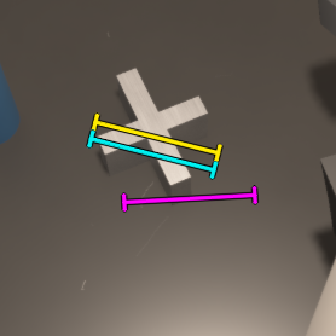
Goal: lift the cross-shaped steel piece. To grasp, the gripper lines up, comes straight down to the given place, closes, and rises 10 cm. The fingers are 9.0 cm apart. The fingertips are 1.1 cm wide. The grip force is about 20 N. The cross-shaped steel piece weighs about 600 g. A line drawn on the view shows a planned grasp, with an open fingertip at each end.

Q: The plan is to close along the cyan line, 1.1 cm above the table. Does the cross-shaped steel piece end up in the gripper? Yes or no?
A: Yes
